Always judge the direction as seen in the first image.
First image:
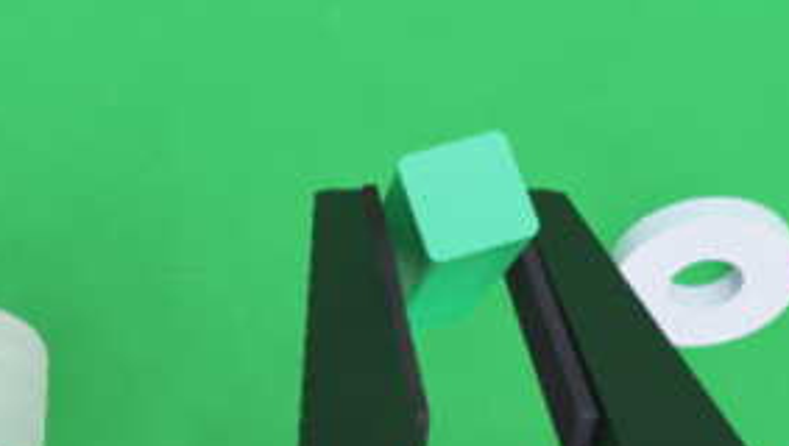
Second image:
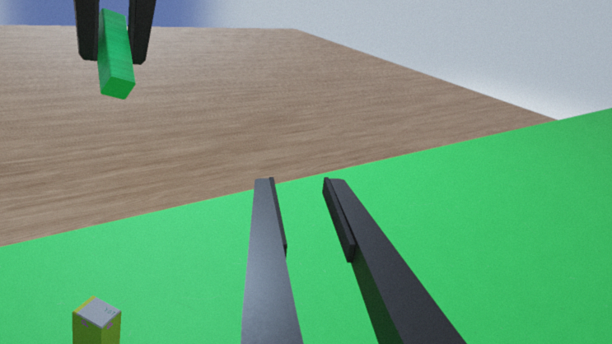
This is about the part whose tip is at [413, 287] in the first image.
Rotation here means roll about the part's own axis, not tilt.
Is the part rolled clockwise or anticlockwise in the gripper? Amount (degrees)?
anticlockwise, 16.3°

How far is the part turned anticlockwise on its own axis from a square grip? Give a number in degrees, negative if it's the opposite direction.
+16.3
